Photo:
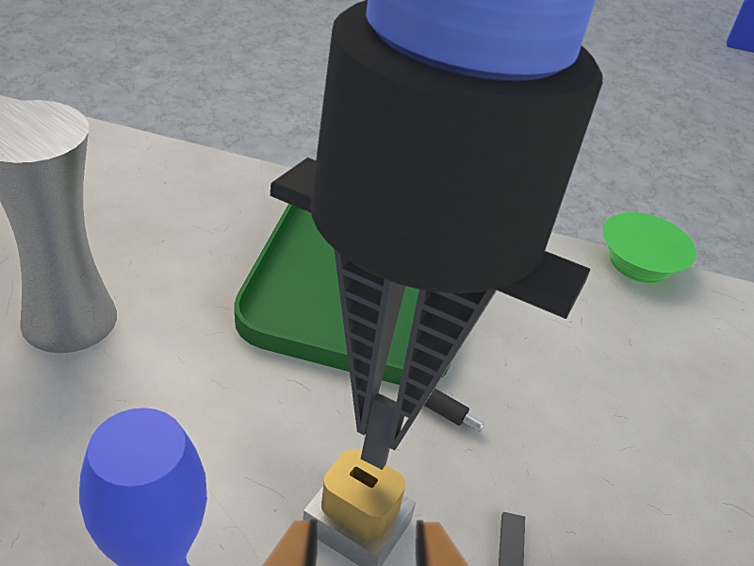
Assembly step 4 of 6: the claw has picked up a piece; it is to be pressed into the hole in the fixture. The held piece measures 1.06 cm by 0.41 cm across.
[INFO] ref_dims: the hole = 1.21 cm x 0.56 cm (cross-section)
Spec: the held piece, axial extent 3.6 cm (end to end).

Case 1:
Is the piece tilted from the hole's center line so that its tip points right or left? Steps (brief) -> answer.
Tip at x=373, y=461
30 mm back along its center line: x=384, y=411
If it were straight, that would be at x=381, y=417
The difference has a component of 2.4 px right
At about 2.52 px/mm, that's 2.4 / 2.52 = 1.0 mm
Its tail end leans asin(1.0 / 30) = 2° that way, so its tip points left
Answer: left
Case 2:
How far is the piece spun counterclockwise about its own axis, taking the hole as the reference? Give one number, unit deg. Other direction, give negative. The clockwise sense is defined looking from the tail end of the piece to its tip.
4
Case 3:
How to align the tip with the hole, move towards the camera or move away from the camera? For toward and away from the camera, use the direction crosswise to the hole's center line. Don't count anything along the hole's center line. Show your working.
Tip at x=373, y=461, hole at x=363, y=477
Gap along the axis ≈ 10.5 mm
Pushed straight in, it lands at x=370, y=475
Its miss has a component of 2.9 px away from the camera
Scale that way ≈ 1.99 px/mm
Offset = 2.9 / 1.99 = 1.5 mm
Answer: towards
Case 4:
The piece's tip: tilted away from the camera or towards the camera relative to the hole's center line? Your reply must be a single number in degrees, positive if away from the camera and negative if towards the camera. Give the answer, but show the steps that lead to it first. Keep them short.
Tip at x=373, y=461
30 mm back along its center line: x=384, y=411
If it were straight, that would be at x=381, y=417
The difference has a component of 6.4 px away from the camera
At about 2.0 px/mm, that's 6.4 / 2.0 = 3.2 mm
Its tail end leans asin(3.2 / 30) = 6° that way, so its tip points towards the camera
Answer: -6
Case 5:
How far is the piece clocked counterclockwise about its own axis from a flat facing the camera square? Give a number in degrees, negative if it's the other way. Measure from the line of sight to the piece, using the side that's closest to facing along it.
-17
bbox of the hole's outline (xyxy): [348, 465, 379, 488]
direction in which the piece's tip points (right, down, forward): [-0.15, 0.79, 0.59]
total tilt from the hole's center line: 6°
